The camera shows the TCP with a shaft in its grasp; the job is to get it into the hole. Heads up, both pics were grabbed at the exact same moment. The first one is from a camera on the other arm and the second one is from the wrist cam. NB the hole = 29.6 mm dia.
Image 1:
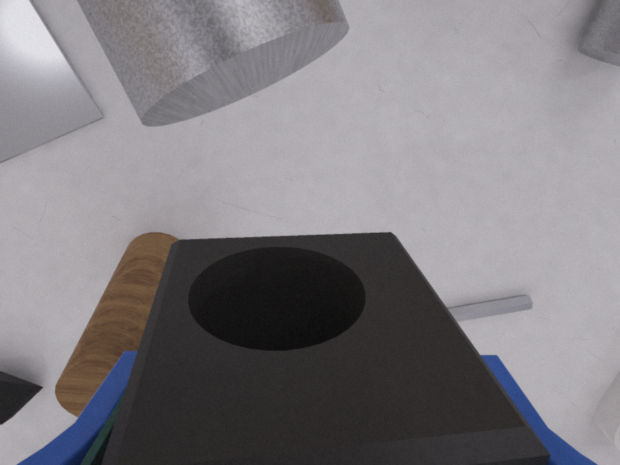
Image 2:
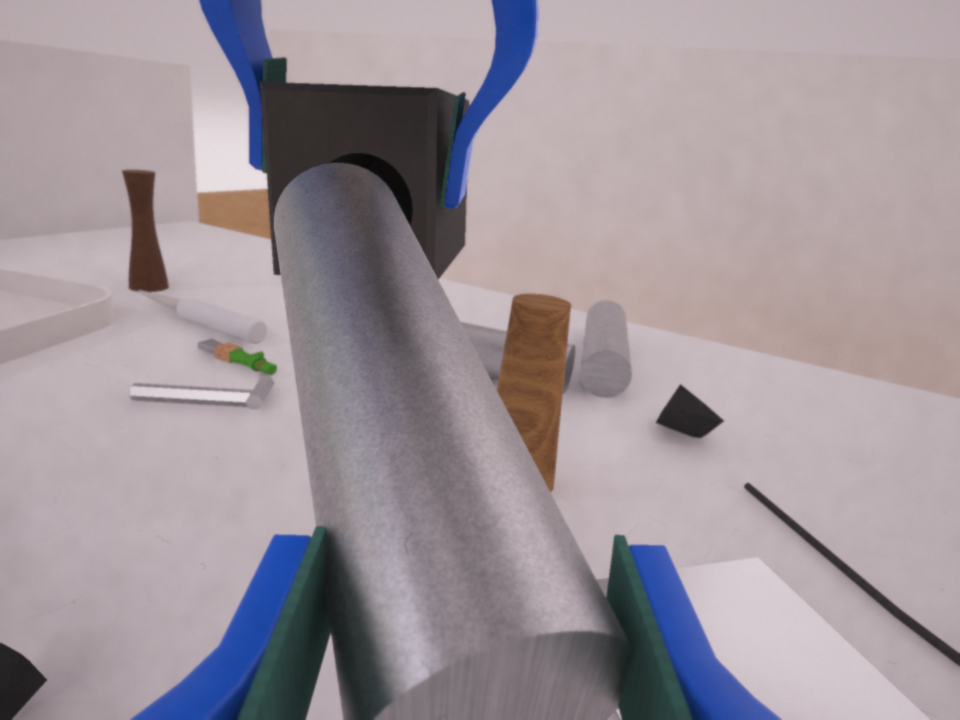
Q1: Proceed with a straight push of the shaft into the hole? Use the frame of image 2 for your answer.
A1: No. Swing the shaft's tail end 24° toward the top of the picture and 17° to the far side, pivoting on its leading end. Move the shaft 1.7 mm toward the top of the picture and 3.7 mm to the far side. Then push it straight in.
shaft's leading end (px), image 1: (247, 79)
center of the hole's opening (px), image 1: (278, 289)
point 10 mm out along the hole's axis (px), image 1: (278, 236)
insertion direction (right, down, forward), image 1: [-0.03, 0.89, 0.45]
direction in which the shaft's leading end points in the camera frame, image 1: [0.41, 0.89, 0.21]
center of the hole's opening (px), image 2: (361, 207)
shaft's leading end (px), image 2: (338, 224)
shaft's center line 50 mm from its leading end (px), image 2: (377, 342)
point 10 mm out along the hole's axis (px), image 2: (351, 211)
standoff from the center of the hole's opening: 33.5 mm
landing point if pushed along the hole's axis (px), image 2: (375, 208)
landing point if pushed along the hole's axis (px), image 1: (254, 290)
